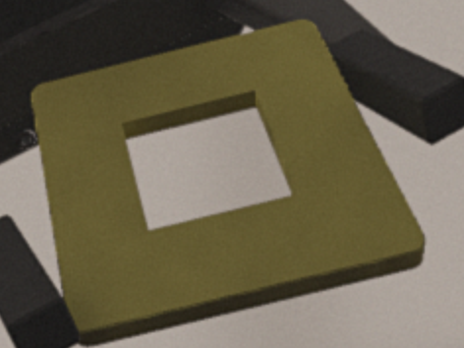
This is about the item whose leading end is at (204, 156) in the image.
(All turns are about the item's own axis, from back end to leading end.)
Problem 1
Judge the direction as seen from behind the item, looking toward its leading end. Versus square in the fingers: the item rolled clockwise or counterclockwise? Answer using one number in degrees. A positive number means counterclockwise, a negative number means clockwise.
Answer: 18
